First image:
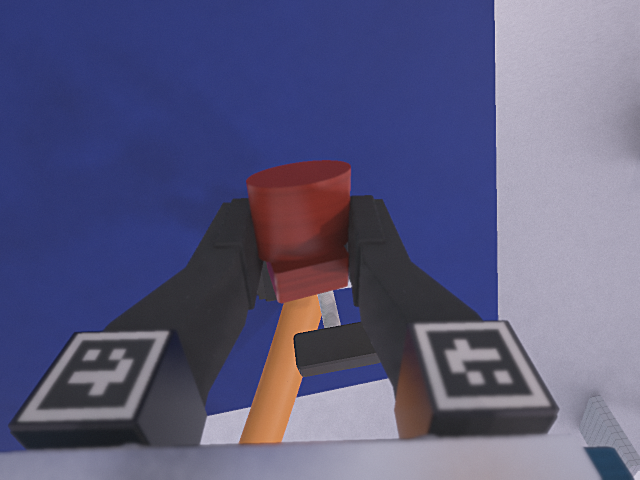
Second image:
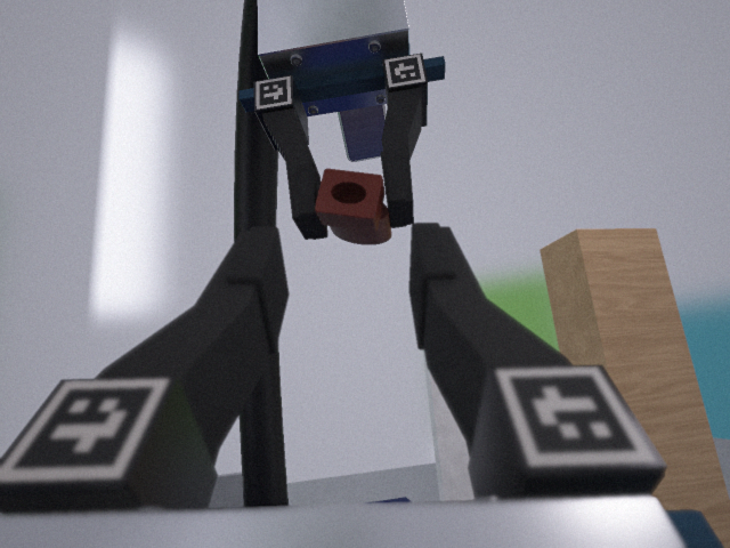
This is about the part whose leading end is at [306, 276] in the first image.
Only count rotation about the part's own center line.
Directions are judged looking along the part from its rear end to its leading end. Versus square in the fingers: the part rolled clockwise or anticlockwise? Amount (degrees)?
Anticlockwise, 17°
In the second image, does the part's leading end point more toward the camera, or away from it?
Toward
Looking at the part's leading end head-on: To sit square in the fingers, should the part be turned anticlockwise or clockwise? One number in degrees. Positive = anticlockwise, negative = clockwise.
17
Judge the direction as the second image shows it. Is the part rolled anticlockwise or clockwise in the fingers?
Clockwise
